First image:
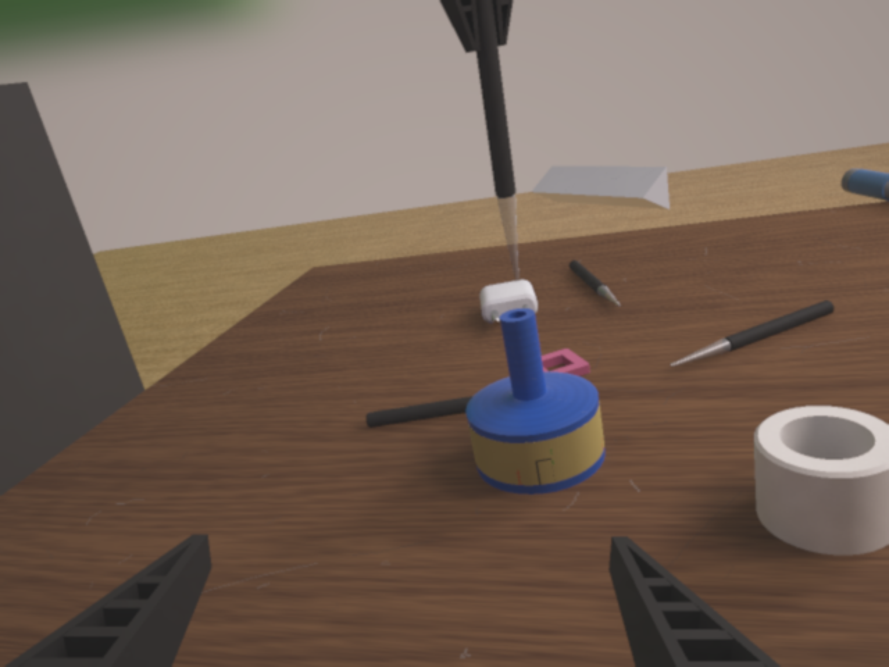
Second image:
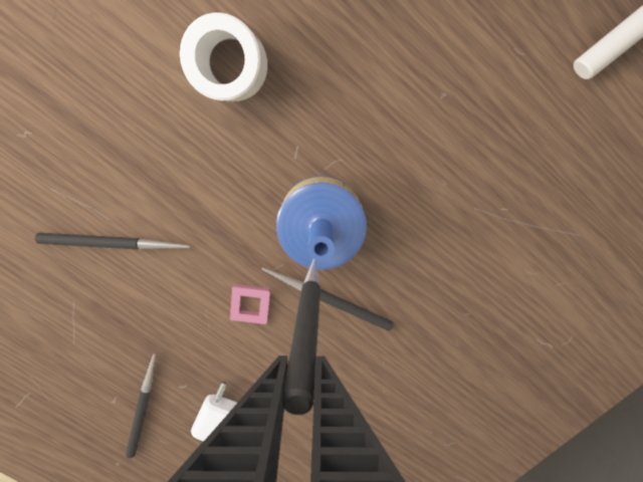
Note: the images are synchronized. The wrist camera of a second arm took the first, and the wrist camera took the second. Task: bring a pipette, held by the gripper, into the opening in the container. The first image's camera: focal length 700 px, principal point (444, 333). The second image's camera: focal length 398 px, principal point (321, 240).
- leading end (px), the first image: (517, 281)
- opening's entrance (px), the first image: (516, 314)
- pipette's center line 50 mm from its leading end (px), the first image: (499, 142)
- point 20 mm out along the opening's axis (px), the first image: (508, 263)
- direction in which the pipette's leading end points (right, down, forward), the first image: [0.16, 0.92, 0.37]
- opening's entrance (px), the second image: (321, 249)
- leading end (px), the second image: (314, 260)
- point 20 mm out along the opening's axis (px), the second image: (320, 264)
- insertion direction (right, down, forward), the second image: [0.01, -0.31, 0.95]
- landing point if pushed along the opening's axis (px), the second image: (315, 251)
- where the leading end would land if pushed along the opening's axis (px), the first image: (522, 311)

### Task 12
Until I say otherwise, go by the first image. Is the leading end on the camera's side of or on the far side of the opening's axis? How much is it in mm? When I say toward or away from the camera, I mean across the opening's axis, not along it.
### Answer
far side, 2.3 mm

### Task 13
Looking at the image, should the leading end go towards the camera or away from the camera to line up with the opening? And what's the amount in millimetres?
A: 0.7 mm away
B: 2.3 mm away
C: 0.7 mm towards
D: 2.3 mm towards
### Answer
D

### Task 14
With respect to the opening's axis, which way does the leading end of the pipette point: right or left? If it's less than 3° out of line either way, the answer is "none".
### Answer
none

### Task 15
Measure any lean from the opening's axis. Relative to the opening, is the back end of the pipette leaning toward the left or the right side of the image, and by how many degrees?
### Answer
Toward the right side, 2 degrees

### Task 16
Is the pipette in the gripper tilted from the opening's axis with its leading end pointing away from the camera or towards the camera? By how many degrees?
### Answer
away, 1°

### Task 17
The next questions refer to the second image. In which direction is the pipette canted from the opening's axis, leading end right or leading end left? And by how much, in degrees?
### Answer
right, 1°

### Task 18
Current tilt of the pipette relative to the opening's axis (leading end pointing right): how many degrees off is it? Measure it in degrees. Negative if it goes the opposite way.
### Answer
+1

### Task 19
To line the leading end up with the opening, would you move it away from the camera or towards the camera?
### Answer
towards

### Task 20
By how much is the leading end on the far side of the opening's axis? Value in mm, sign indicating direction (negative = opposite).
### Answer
+1.2
